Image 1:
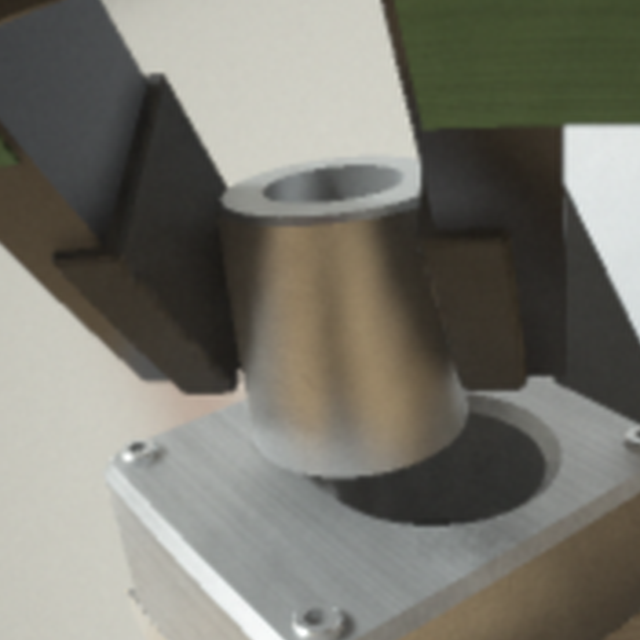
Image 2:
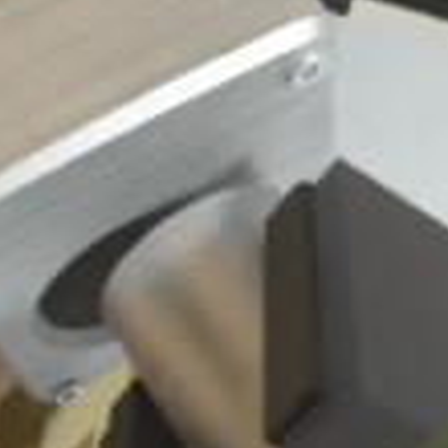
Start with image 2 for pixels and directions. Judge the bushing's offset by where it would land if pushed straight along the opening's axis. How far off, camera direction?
6.7 mm too close to the camera.
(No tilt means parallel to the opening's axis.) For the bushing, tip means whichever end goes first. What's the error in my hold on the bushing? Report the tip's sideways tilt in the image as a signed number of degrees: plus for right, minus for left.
-3°
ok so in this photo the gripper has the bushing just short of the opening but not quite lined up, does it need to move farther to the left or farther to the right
farther to the left
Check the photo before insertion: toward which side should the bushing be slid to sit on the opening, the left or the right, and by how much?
The left, 7.6 mm
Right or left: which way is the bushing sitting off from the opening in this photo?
right
